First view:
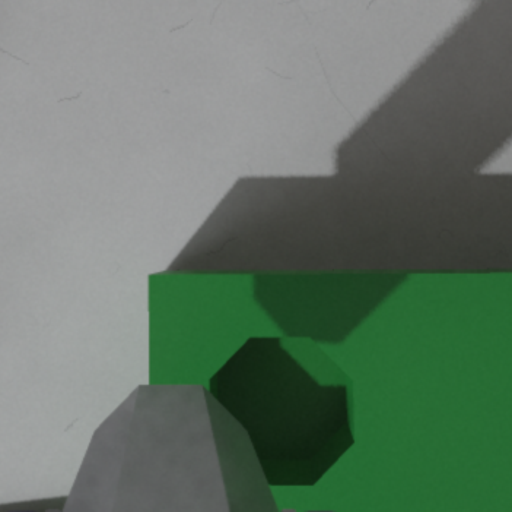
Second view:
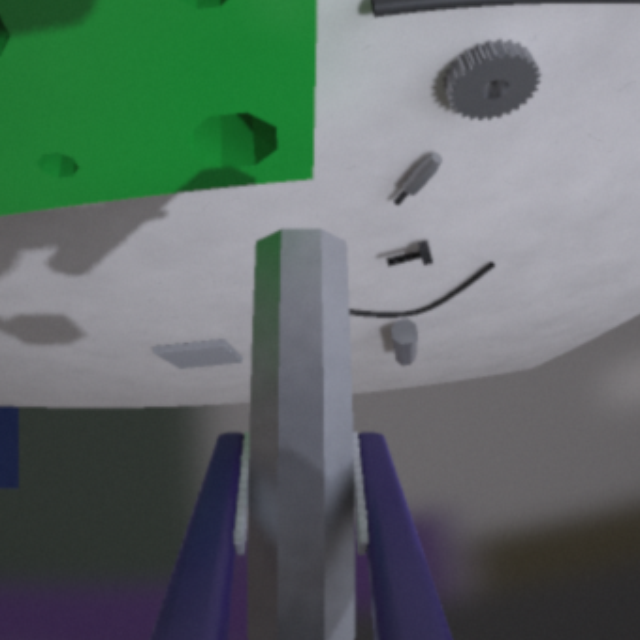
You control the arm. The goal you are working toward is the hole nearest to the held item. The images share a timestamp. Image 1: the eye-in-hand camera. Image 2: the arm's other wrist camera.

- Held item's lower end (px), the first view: x=170, y=463
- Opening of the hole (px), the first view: x=281, y=410
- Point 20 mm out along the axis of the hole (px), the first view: x=281, y=429
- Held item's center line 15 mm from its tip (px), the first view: x=170, y=486
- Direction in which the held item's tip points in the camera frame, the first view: [0.00, 0.14, 0.99]
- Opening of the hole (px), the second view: x=233, y=142
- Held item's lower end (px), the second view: x=301, y=249
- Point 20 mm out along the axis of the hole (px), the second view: x=235, y=199
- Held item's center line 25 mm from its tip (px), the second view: x=301, y=344
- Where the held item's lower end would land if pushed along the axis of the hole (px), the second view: x=287, y=133
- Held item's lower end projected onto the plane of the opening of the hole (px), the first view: x=192, y=420
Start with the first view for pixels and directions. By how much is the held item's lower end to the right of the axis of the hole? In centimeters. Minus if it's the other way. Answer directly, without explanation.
-1.6
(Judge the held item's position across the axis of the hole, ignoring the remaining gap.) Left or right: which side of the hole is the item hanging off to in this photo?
left
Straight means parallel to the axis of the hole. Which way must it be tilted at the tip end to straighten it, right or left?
right
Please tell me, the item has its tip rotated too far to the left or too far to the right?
Too far to the left.
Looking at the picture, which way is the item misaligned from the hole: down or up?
Down
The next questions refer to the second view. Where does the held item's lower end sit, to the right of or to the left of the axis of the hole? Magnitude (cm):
1.6 cm right
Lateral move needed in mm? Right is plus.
-16 mm
